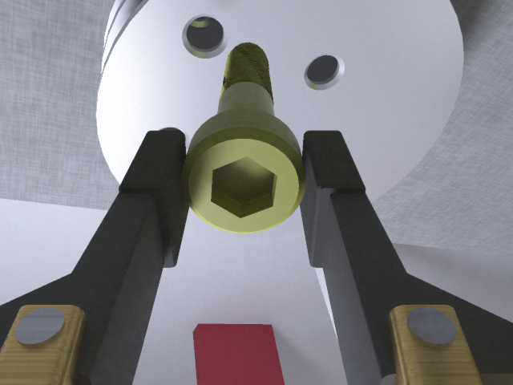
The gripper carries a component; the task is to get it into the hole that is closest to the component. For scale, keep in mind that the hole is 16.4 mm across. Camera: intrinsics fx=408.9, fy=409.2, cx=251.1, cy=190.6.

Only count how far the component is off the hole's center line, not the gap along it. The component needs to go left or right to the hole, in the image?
Left
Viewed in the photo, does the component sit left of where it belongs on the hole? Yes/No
No
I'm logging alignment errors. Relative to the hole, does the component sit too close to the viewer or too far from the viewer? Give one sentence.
It sits too close to the viewer.
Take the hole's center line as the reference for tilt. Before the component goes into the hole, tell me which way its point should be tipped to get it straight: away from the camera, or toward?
Toward
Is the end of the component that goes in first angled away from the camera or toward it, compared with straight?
away
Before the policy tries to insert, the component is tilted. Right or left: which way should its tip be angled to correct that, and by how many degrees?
Left, 7 degrees
